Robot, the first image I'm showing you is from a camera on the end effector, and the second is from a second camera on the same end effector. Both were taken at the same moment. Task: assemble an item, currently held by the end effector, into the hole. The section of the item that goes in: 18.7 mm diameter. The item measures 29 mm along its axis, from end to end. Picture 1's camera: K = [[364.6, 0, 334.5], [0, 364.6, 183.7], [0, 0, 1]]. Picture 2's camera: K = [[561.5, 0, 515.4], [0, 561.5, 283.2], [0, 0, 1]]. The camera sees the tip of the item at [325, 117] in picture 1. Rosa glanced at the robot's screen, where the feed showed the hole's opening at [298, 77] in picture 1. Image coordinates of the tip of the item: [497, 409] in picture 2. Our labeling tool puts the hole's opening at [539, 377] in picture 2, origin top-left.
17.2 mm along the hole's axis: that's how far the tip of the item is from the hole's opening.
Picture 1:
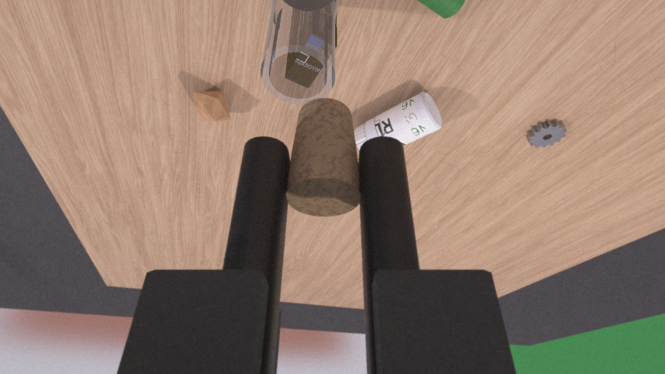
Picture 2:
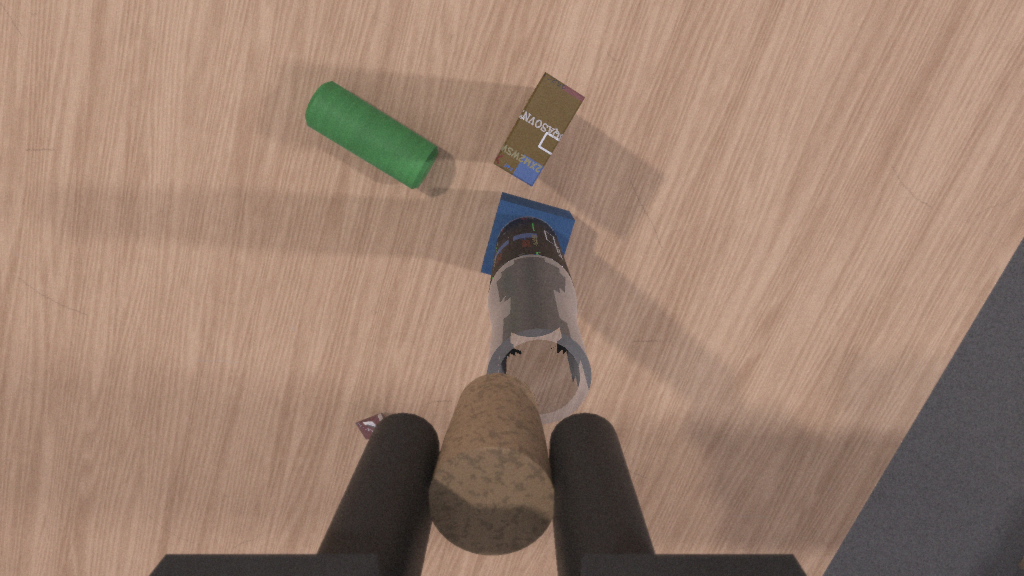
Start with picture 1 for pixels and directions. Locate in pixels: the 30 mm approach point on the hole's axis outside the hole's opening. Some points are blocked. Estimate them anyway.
[292, 147]

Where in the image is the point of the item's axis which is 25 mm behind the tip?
[323, 185]

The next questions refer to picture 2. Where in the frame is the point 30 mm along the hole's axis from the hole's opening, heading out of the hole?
[545, 450]

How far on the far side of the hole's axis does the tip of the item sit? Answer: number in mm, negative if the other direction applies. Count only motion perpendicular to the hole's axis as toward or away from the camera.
-1.4

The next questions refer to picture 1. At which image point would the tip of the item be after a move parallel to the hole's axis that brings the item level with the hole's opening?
[325, 79]

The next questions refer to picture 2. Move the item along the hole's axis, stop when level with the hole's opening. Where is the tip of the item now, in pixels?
[499, 373]

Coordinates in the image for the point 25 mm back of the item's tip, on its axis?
[492, 486]

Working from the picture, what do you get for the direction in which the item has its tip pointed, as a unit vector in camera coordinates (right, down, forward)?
[0.00, -0.28, 0.96]
